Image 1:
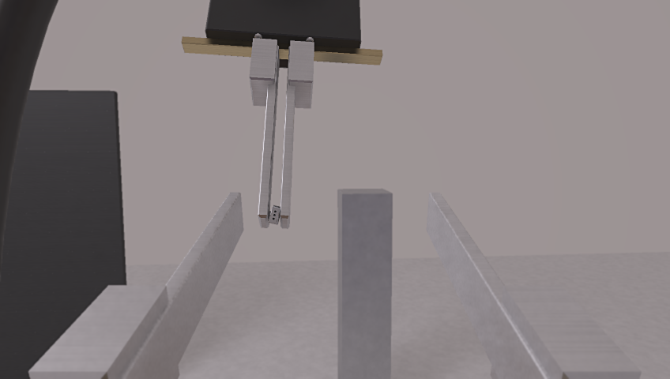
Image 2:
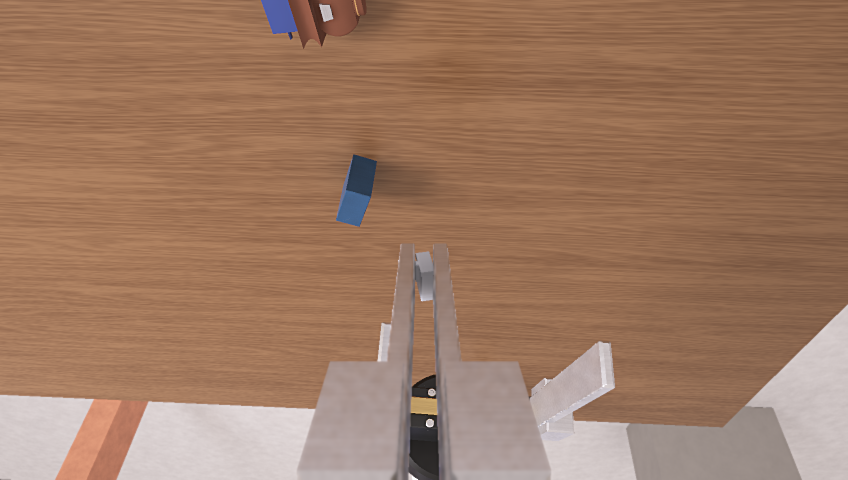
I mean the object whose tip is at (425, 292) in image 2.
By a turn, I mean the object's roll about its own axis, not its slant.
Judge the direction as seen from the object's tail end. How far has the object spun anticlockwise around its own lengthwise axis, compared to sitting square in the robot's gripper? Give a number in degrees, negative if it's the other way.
+11.0
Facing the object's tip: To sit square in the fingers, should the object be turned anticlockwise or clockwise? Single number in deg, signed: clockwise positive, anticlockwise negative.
-11.0
